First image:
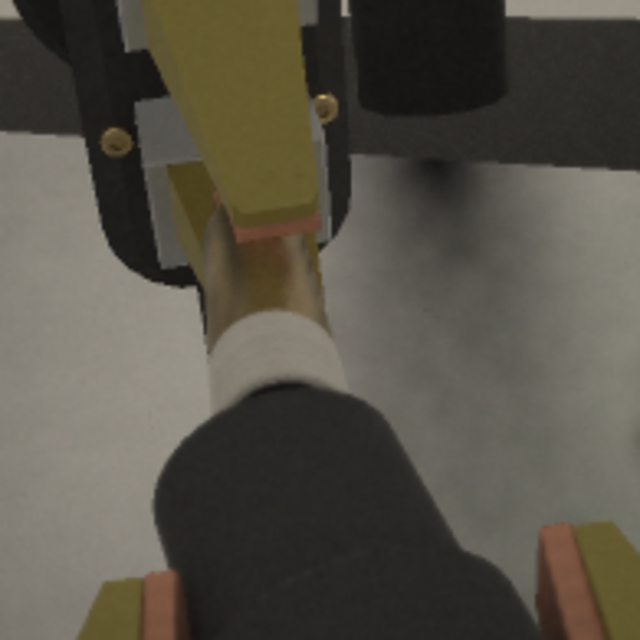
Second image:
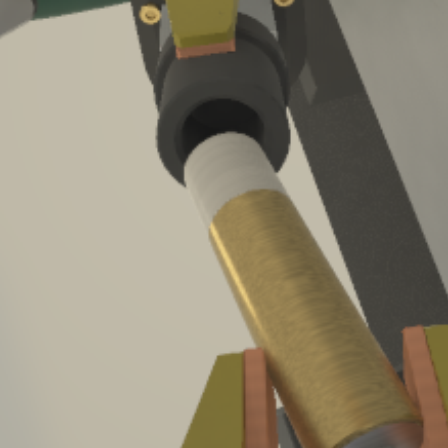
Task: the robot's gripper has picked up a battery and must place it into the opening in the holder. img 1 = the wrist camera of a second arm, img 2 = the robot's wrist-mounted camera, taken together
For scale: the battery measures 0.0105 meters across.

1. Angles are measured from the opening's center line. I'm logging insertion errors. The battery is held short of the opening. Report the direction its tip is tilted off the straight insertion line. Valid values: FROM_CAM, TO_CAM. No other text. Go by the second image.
TO_CAM

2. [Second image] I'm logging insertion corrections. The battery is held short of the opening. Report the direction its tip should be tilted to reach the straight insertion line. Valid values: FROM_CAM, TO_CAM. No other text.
FROM_CAM

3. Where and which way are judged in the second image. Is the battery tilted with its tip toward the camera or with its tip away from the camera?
It's tilted 9° with its tip toward the camera.

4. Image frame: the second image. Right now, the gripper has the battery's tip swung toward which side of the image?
Left

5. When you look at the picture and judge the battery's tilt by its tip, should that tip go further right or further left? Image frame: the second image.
The tip should go further right.

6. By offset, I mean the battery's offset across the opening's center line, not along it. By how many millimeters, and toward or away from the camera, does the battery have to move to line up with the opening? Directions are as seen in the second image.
2 mm toward the camera.

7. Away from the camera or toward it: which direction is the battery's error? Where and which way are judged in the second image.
Away from the camera.
